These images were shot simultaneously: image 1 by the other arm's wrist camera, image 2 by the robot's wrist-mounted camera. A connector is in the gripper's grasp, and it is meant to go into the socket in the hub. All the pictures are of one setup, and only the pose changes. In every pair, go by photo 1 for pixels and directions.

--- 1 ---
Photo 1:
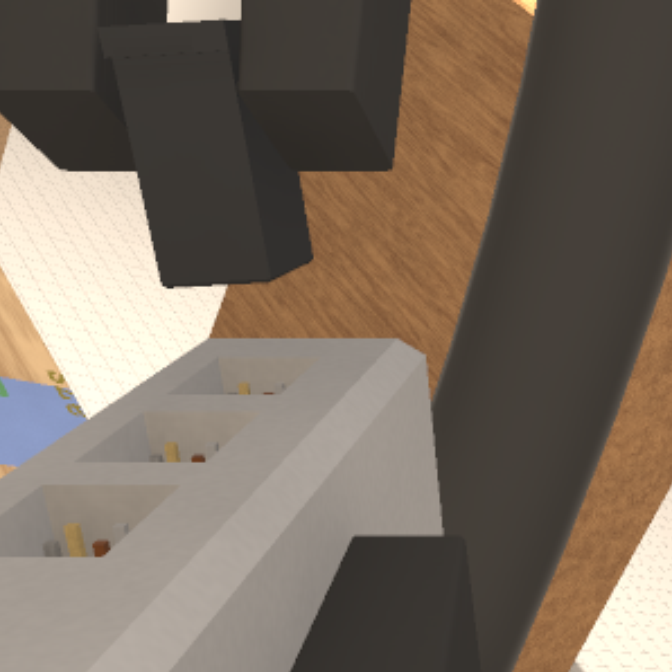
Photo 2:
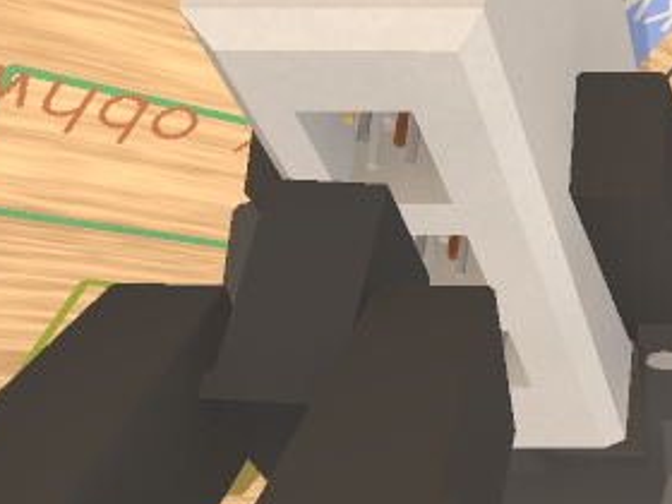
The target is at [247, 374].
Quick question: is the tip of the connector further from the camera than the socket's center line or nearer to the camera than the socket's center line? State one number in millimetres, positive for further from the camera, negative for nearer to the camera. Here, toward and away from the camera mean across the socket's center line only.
2

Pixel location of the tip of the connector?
[241, 274]

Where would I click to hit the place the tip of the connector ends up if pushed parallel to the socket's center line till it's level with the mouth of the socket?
[256, 367]

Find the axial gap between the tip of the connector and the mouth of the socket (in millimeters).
8

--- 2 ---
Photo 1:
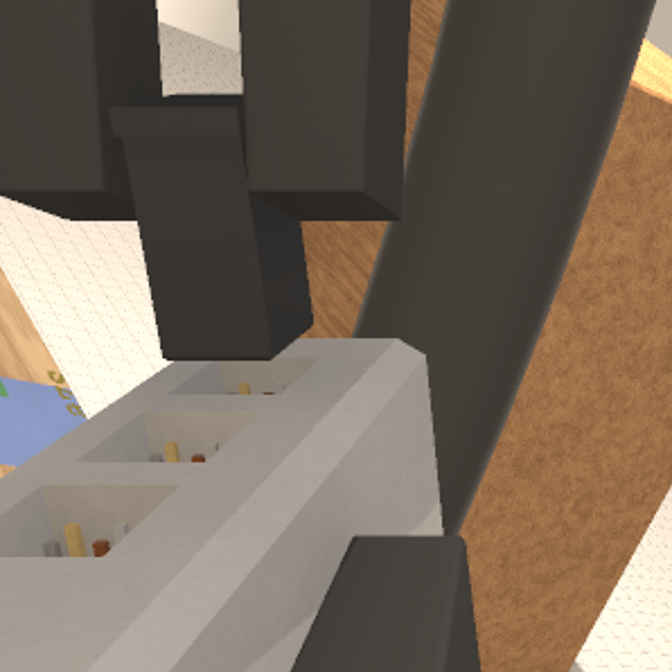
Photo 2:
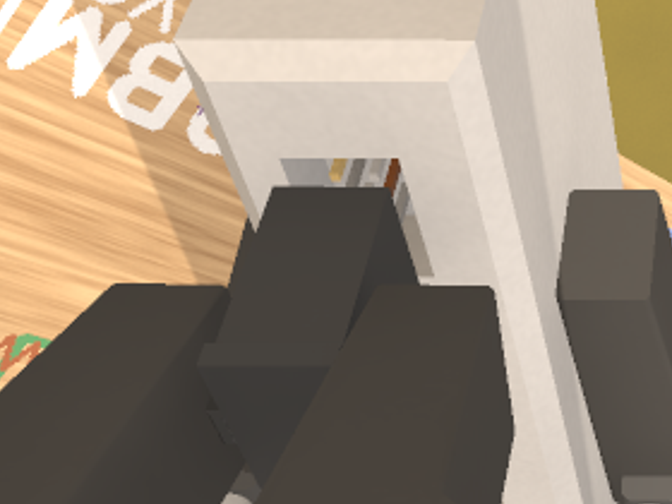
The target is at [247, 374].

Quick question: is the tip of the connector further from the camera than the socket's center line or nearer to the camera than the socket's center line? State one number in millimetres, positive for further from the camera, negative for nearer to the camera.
0

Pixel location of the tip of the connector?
[242, 343]

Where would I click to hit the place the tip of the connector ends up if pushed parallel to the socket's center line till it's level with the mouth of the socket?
[247, 374]

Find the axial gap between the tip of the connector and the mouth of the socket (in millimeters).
3

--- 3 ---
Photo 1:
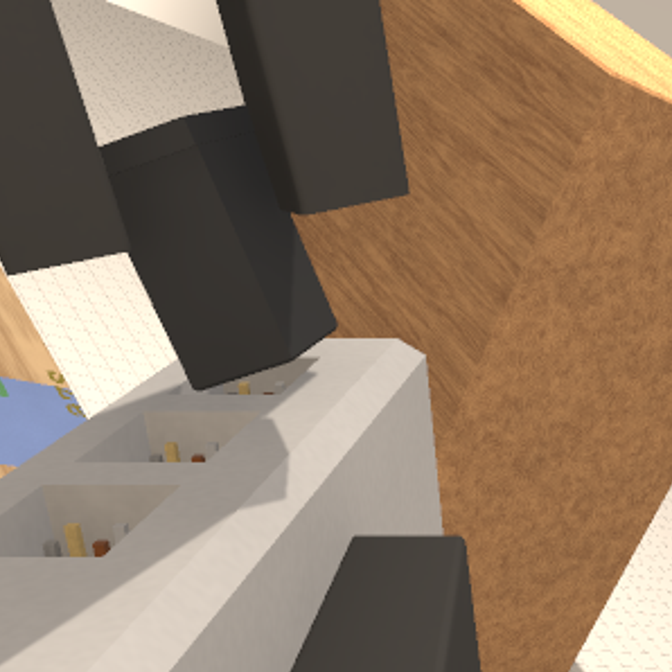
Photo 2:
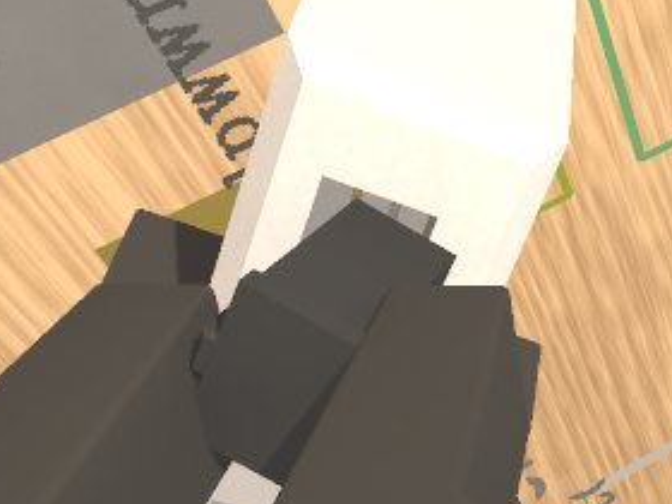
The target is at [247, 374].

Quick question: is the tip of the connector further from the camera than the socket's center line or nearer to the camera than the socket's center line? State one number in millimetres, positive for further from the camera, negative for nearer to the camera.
-1

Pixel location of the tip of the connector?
[270, 359]

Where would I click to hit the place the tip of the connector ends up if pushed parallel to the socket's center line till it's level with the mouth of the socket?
[272, 376]

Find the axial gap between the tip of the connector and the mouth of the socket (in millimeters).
1

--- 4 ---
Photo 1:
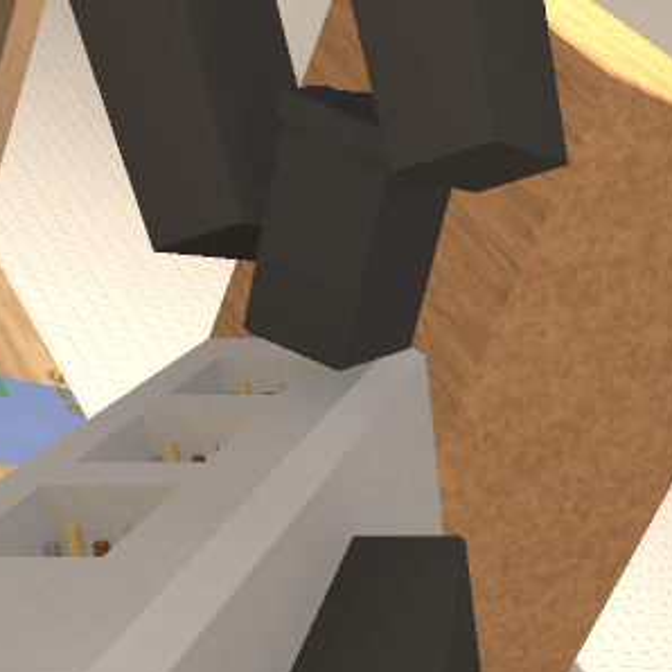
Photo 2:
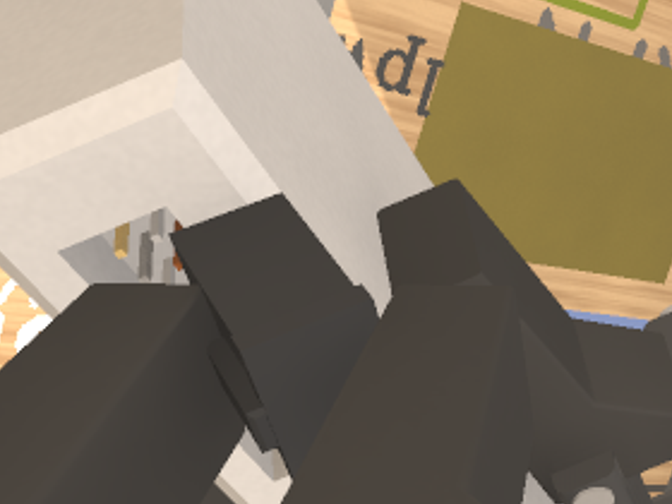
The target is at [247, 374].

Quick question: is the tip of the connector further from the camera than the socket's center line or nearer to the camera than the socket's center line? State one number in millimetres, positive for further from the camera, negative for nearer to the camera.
-3

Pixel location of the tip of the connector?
[329, 341]

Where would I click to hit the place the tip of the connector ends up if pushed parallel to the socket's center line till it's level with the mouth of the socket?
[334, 376]

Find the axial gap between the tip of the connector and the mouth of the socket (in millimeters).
3

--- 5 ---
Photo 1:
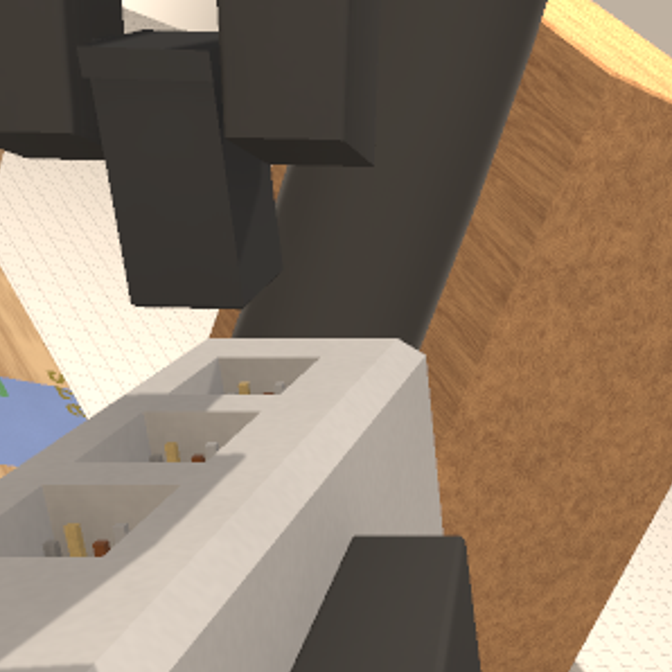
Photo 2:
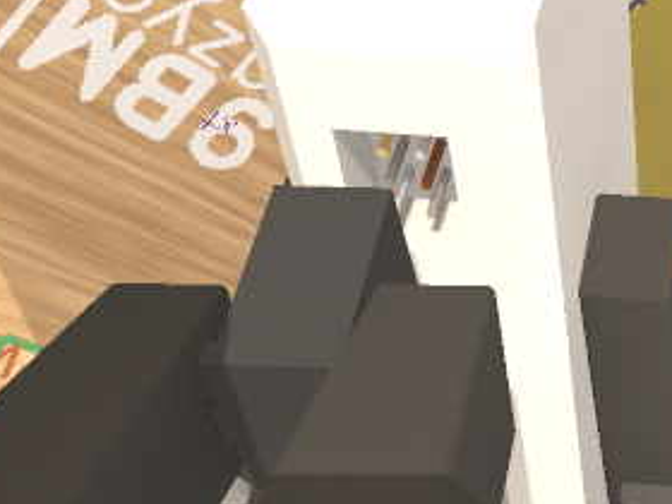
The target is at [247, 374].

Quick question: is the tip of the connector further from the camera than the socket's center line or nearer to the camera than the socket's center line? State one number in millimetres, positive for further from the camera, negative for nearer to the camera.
1

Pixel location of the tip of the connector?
[211, 289]

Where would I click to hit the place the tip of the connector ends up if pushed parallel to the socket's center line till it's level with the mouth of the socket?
[224, 372]

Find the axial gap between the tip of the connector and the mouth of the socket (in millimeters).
7

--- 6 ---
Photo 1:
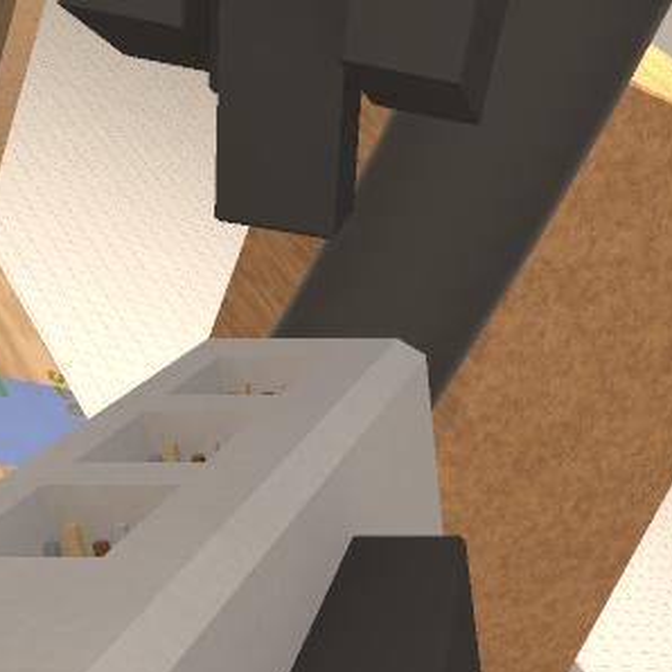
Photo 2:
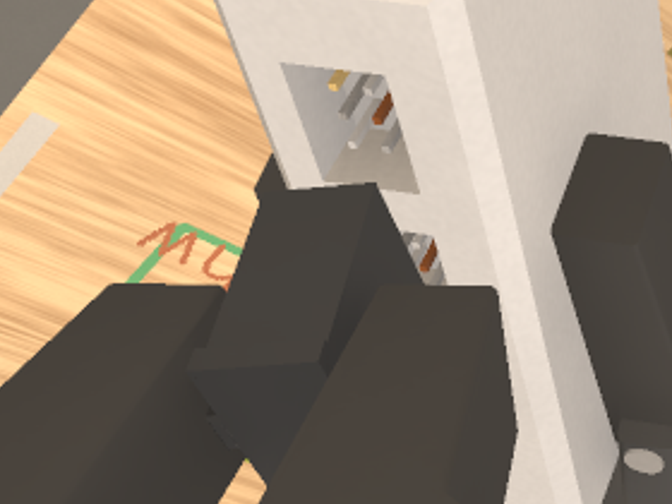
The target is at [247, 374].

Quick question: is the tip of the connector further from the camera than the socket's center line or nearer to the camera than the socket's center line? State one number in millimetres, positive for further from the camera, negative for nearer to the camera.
-2

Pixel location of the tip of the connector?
[287, 217]

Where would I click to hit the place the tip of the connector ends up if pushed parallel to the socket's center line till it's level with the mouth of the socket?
[309, 375]

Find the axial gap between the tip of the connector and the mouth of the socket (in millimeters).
12
